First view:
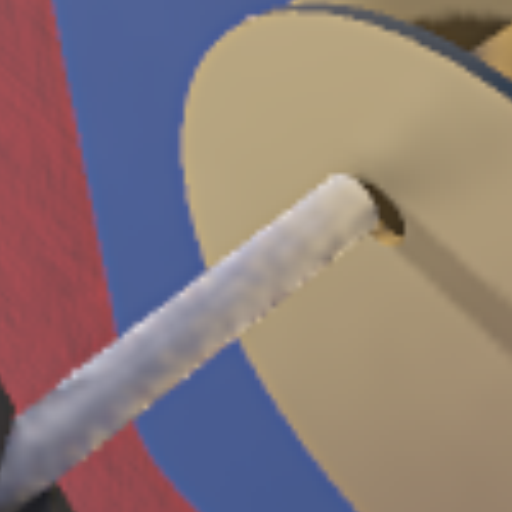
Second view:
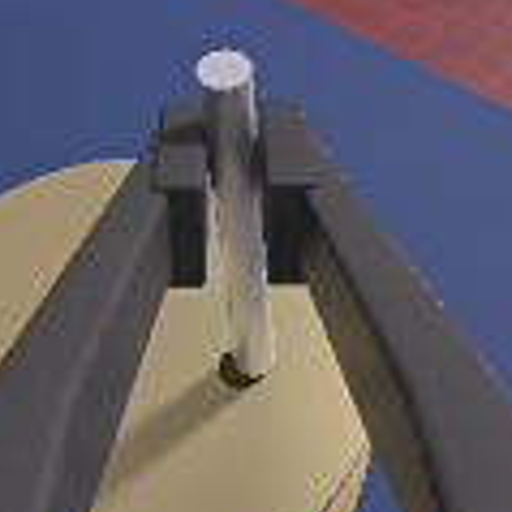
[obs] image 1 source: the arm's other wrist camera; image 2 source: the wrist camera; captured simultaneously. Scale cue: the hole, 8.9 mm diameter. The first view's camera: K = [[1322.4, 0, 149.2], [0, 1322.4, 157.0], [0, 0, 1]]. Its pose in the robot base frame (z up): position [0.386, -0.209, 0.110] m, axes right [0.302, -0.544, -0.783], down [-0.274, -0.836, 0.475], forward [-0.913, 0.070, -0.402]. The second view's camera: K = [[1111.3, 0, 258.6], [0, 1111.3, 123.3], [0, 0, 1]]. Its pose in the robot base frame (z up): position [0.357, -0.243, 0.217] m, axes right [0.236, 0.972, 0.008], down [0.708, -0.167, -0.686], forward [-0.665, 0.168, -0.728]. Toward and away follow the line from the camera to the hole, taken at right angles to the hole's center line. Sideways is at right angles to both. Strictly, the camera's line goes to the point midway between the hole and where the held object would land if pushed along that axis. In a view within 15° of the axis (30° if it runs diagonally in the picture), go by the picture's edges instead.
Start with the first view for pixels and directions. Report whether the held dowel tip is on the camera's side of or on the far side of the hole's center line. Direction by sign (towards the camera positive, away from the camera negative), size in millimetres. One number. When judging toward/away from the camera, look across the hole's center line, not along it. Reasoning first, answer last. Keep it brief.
The first view: leading end at [353, 201], hole at [378, 215]
The second view: leading end at [254, 357], hole at [240, 368]
Let g be the gap along the axis, d the offset away from the first view's camera, and s the offset downward in the first view
s ≈ -3.0 mm
In the first view it looks 1.5 mm out along the axis: 0.86 g + 0.51 d + 0.01 s = 1.5
In the second view it looks 2.0 mm out along the axis: 0.51 g + 0.83 d - 0.23 s = 2.0
Solving: g = 1.3 mm, d = 0.8 mm
Answer: -0.8
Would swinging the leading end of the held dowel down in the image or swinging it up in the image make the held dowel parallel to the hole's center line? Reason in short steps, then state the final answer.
Leading end at [353, 201]
50 mm back along its center line: [25, 457]
If it were straight, that would be at [11, 434]
The difference has a component of 27.2 px down in the image
At about 9.57 px/mm, that's 27.2 / 9.57 = 2.8 mm
Its back end leans asin(2.8 / 50) = 3° that way, so its leading end points up in the image
Answer: down
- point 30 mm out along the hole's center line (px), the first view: [185, 348]
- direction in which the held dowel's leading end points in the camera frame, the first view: [0.75, -0.53, 0.39]
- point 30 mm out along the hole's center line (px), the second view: [239, 277]
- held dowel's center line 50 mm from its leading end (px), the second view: [236, 191]
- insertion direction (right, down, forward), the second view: [-0.01, 0.69, 0.73]
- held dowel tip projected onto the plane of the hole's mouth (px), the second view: [254, 361]
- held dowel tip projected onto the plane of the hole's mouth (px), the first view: [361, 196]
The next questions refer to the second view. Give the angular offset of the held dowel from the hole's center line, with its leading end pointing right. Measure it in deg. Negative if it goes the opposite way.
3
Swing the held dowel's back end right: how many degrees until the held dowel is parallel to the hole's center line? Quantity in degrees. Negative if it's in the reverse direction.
3
